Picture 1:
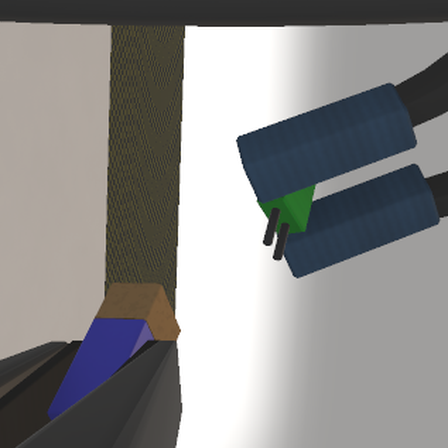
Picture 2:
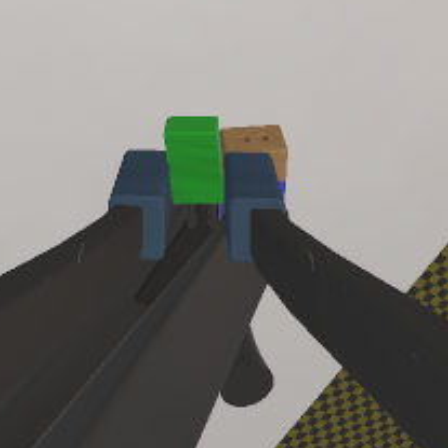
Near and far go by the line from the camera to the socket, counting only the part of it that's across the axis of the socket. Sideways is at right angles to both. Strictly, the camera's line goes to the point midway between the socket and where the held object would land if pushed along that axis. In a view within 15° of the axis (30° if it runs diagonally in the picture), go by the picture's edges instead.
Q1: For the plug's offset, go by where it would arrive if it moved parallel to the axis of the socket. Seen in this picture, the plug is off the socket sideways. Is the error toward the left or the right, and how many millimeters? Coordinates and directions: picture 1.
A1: Toward the right, 14.0 mm
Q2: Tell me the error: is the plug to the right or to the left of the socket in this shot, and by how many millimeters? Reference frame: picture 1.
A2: To the right, 14.0 millimeters
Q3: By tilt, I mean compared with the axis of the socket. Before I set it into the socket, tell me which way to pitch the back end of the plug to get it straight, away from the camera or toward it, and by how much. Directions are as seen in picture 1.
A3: Away from the camera by 4°
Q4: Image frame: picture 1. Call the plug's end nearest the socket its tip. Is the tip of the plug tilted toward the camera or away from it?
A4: away
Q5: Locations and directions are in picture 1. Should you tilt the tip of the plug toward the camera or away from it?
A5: toward
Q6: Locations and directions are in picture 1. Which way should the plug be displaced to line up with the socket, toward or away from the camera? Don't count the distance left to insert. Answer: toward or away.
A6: away
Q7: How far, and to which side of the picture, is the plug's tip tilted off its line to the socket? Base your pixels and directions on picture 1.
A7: 4° to the right
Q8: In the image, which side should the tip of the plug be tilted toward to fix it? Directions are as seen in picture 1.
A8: Left
